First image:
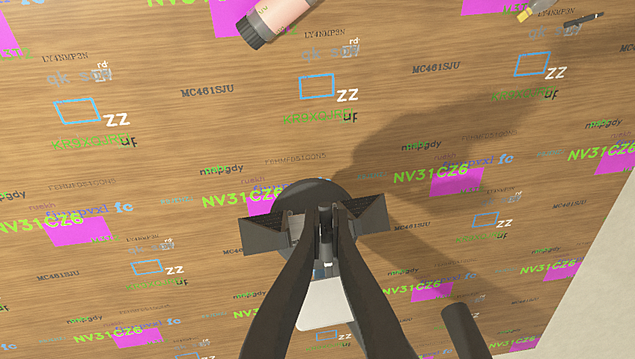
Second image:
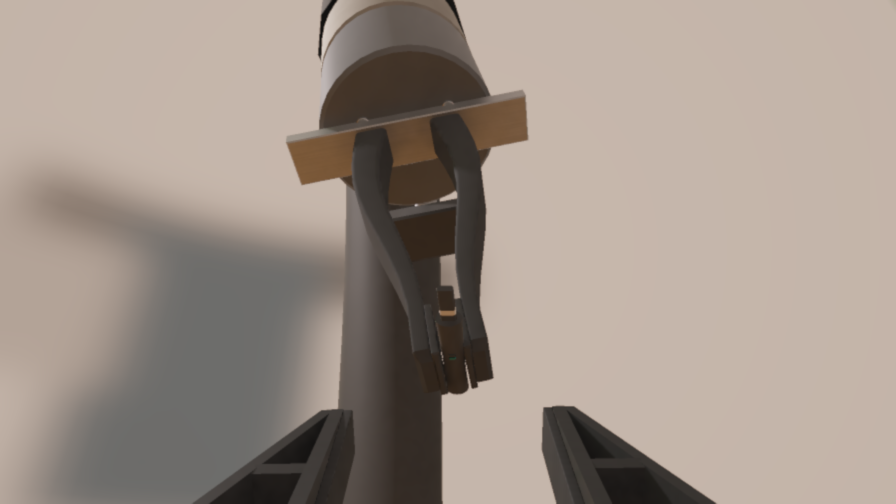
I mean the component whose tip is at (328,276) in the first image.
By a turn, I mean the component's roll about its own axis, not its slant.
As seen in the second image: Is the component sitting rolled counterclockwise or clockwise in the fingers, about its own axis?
clockwise
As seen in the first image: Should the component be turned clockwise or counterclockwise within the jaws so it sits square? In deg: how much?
clockwise, 11°
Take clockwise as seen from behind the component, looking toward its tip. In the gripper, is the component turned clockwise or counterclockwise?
counterclockwise
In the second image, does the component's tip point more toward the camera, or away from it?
toward
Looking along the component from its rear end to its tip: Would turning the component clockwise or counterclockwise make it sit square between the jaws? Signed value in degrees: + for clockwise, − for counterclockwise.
11
